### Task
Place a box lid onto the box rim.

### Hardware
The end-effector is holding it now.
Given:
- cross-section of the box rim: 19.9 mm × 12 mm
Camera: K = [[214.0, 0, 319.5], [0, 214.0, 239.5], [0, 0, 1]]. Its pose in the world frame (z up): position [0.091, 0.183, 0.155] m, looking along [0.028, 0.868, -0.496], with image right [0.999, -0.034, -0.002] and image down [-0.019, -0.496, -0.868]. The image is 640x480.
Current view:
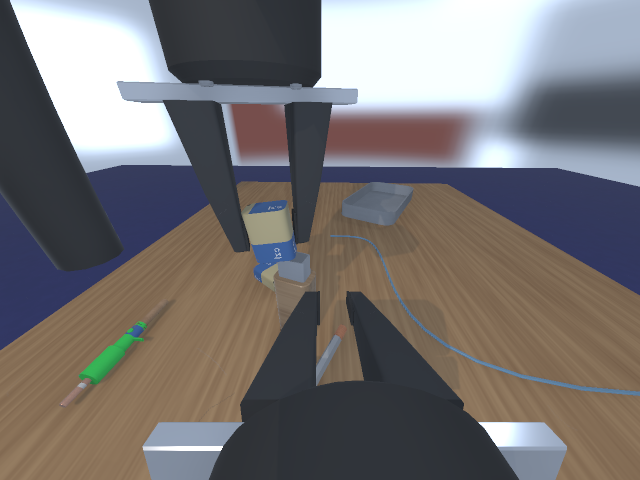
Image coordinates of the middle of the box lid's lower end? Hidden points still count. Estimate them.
(277, 254)
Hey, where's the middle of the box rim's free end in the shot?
(293, 256)
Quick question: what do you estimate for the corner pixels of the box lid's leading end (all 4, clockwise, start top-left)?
(261, 249), (297, 245), (295, 260), (255, 264)
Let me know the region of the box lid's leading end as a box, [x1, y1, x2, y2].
[255, 245, 297, 264]
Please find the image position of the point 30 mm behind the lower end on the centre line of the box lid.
(266, 212)
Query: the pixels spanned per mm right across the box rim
1.5
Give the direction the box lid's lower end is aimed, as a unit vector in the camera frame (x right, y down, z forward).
[0.12, 0.86, 0.50]
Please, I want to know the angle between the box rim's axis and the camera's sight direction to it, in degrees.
56 deg
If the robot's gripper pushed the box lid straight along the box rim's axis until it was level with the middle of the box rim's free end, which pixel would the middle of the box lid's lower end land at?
(277, 257)
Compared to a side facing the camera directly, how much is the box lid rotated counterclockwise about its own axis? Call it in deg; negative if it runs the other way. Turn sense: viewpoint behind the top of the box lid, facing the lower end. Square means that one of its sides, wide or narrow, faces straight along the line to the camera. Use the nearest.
-17
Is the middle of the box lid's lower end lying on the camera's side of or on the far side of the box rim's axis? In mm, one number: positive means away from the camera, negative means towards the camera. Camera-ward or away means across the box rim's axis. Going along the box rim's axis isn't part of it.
-0.1
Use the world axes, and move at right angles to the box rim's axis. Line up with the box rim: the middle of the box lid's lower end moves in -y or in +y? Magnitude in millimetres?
+y, 1.7 mm
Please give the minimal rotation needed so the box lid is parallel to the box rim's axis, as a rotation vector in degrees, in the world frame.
[0, 7, 0]
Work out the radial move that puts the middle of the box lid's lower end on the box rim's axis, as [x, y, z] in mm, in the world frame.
[10.1, 1.7, 0.0]
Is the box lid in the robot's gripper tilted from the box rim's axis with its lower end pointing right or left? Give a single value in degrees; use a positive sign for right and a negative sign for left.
7
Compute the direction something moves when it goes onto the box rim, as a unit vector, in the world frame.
[0.00, 0.00, -1.00]
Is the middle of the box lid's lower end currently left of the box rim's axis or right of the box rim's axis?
Left
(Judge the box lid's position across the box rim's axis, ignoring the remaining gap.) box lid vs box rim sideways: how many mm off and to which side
10.2 mm, left
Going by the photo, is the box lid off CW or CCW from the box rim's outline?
It's off 22° CCW.
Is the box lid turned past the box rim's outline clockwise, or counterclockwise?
counterclockwise
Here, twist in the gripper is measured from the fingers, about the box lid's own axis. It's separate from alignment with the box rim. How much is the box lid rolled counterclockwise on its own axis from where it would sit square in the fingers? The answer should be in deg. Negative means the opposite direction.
-16
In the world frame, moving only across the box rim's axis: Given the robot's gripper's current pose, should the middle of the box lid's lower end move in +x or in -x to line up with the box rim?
+x
